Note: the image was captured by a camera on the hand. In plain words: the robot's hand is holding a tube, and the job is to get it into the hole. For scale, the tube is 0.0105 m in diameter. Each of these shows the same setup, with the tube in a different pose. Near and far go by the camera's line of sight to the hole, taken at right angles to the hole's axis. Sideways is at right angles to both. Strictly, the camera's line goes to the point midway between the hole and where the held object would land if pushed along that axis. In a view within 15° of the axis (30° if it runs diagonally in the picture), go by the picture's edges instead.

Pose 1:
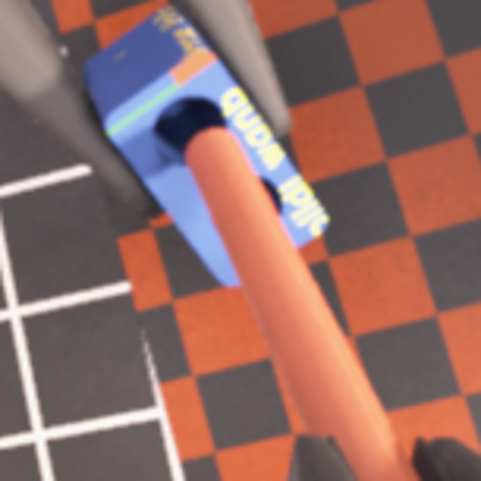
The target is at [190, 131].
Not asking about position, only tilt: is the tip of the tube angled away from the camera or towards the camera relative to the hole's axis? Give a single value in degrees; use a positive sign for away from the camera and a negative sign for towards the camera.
-6
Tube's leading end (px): [212, 153]
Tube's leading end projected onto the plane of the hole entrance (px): [198, 131]
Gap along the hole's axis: 0.0123 m

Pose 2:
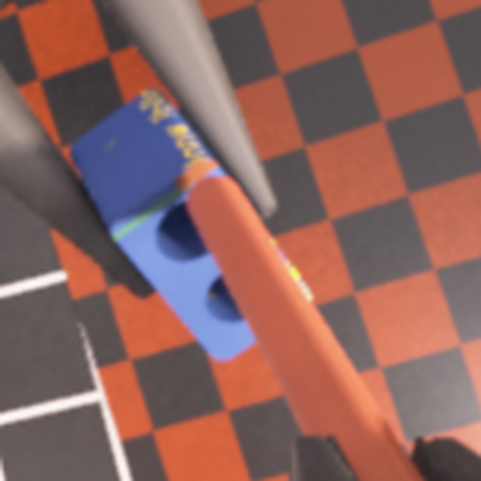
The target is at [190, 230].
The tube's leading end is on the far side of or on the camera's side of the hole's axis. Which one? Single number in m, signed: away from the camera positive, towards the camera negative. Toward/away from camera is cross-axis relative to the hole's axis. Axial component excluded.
-0.0111
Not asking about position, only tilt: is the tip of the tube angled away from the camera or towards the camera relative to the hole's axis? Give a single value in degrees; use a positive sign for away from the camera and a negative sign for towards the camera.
9
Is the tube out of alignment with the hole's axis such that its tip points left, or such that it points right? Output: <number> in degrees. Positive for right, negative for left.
3
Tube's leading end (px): [213, 199]
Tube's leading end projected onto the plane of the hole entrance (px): [196, 175]
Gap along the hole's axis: 0.0101 m

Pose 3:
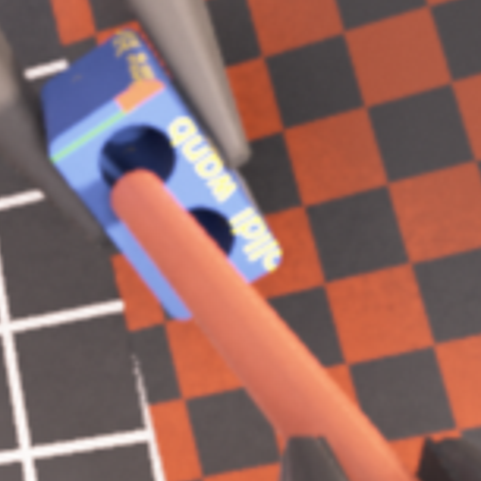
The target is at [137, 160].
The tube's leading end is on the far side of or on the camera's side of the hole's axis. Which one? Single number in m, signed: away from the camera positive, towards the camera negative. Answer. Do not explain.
0.0056
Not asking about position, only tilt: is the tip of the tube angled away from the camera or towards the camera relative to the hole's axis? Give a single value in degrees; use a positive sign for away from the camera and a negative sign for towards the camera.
-5
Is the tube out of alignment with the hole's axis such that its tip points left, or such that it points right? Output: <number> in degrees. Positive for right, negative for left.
-11
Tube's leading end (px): [136, 196]
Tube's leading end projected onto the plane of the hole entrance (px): [134, 188]
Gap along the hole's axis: 0.0039 m

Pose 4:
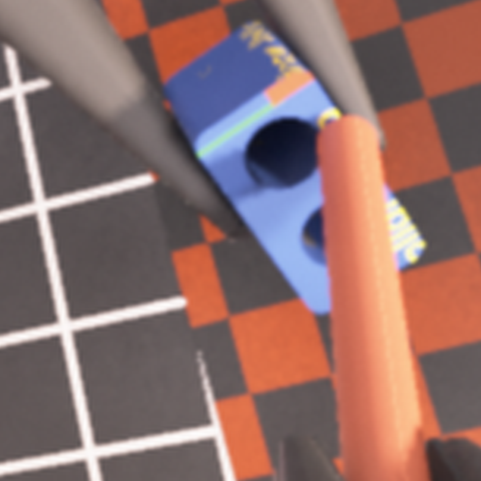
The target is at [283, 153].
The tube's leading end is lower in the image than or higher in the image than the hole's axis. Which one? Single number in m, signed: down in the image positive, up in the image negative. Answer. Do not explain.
-0.0044
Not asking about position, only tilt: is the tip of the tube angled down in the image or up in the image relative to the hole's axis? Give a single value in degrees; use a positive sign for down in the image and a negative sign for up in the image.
-9
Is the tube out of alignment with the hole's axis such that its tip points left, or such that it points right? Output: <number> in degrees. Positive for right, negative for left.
13
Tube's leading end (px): [346, 141]
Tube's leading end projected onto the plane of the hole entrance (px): [338, 132]
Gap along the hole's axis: 0.0048 m

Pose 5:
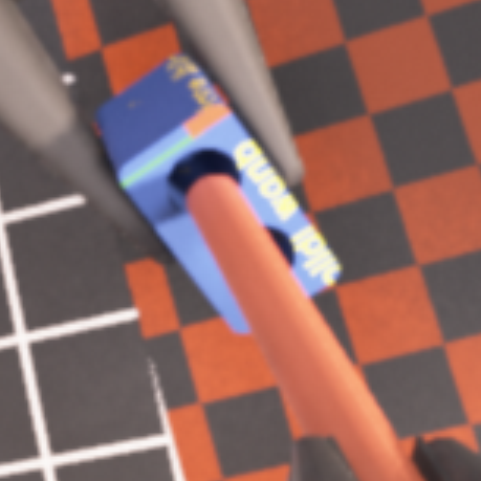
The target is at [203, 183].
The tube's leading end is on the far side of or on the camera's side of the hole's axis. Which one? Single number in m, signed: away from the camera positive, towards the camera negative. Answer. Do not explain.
0.0000
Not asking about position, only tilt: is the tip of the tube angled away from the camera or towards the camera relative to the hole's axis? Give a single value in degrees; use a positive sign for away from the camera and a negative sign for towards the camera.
0
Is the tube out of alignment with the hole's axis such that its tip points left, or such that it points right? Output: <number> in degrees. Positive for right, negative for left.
0
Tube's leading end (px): [213, 199]
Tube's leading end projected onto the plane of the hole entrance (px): [203, 183]
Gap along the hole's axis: 0.0086 m

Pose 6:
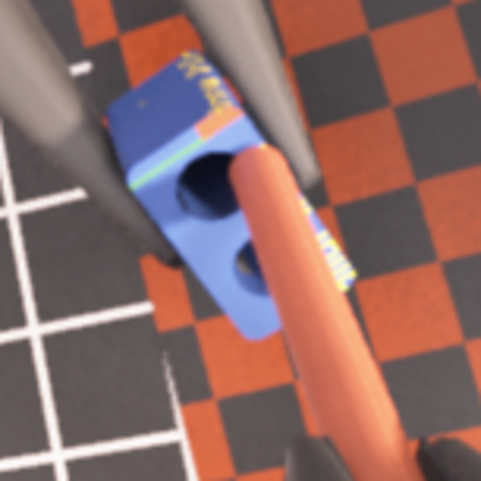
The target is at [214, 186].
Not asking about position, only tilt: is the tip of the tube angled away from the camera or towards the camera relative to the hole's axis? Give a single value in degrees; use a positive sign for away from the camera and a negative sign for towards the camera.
-1
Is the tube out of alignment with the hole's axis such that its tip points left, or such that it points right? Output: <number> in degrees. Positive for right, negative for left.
4
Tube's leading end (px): [257, 170]
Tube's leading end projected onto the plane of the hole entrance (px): [255, 166]
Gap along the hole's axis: 0.0019 m

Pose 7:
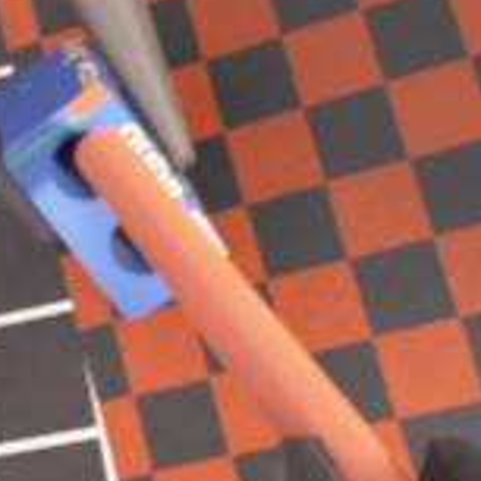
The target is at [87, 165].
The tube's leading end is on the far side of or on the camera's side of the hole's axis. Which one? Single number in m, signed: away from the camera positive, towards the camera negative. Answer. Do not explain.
-0.0070
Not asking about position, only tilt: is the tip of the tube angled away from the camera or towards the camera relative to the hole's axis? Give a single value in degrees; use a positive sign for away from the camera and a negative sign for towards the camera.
-12
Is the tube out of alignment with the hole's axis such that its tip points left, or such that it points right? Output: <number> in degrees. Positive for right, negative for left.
-10
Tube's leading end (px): [101, 152]
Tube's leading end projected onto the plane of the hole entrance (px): [92, 129]
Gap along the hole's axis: 0.0124 m

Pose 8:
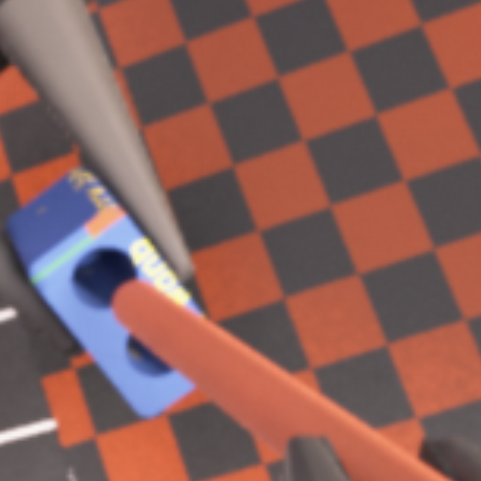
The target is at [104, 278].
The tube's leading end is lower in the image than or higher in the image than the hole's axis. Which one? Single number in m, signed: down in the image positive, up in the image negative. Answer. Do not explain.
-0.0051
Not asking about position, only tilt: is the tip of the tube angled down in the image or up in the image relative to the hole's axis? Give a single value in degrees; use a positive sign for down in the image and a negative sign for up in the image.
7
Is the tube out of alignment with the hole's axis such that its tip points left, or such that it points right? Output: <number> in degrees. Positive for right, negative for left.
-4
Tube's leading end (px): [137, 305]
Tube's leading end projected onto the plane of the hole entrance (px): [104, 257]
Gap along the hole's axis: 0.0294 m
